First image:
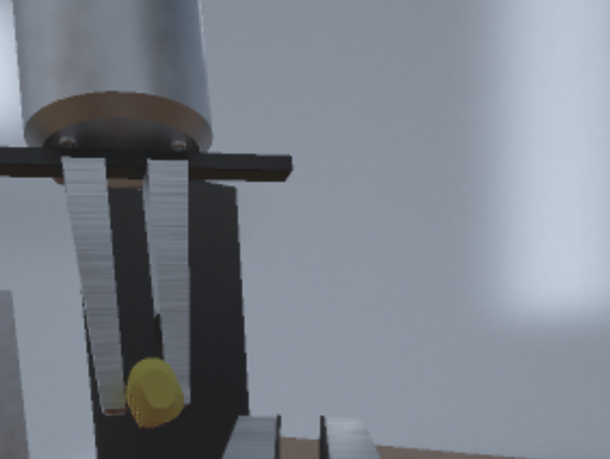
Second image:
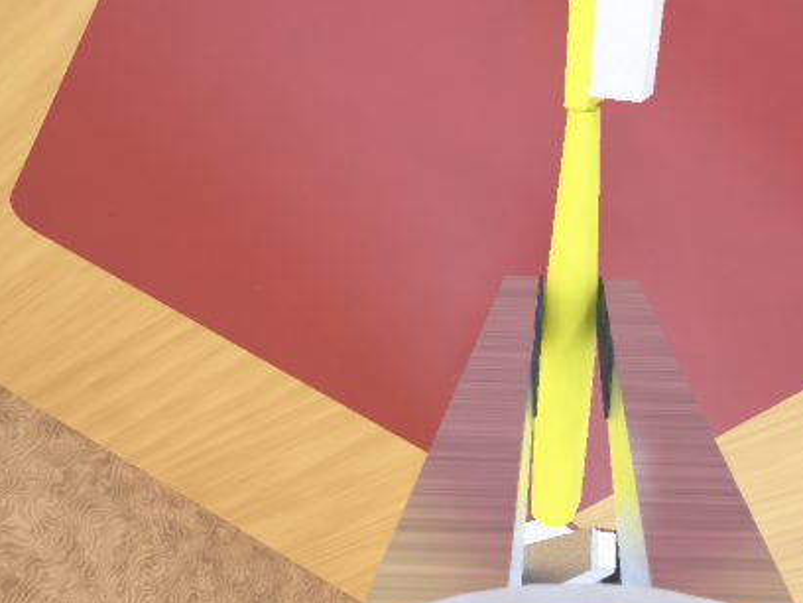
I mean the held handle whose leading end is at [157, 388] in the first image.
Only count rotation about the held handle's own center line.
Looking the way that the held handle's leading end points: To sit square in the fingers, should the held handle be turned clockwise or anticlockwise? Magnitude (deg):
Anticlockwise, 19°

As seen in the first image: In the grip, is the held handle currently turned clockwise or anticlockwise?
Anticlockwise
